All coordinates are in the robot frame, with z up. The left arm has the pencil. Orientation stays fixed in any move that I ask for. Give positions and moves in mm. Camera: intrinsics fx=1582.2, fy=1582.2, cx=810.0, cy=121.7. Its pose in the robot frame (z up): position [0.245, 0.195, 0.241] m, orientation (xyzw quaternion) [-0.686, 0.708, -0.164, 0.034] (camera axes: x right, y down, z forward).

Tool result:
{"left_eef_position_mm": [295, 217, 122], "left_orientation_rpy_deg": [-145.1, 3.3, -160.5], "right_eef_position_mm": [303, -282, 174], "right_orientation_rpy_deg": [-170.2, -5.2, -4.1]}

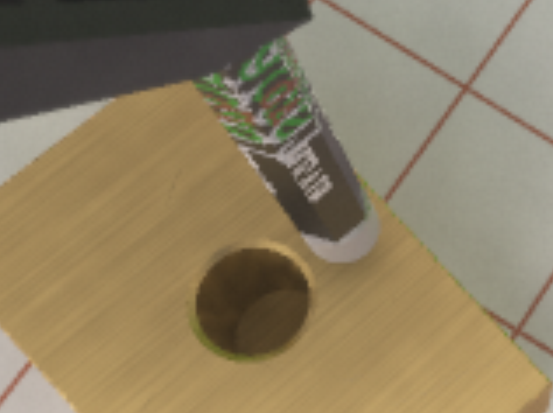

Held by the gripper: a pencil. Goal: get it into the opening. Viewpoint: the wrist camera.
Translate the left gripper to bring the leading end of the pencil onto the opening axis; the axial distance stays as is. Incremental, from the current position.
[-8, 11, 0]
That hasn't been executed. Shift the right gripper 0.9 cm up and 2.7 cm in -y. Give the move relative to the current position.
[0, -27, 9]
